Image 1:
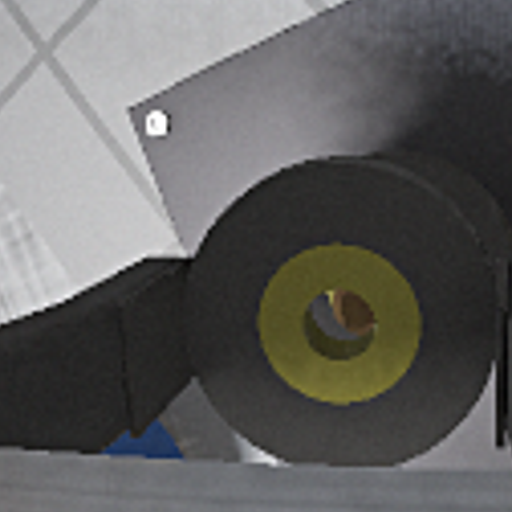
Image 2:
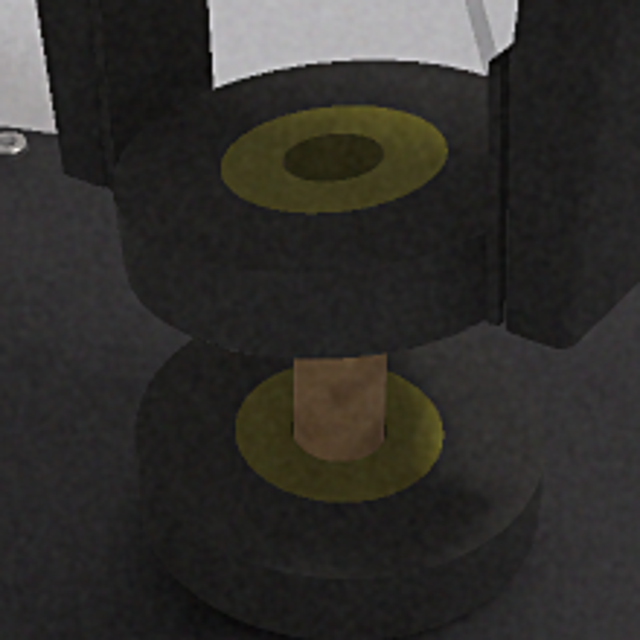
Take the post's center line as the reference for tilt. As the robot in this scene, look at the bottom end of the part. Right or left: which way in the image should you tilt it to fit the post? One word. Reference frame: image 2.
left
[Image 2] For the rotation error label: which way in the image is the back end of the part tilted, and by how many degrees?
Left, 6.5°
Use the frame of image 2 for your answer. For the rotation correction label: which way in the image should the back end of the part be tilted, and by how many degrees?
Right, 6.5°
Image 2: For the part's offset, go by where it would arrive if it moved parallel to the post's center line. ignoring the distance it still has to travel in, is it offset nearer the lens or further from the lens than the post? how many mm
nearer the lens, 1.5 mm
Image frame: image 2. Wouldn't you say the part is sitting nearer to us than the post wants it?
Yes
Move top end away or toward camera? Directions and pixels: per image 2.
toward
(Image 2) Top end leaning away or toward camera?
away
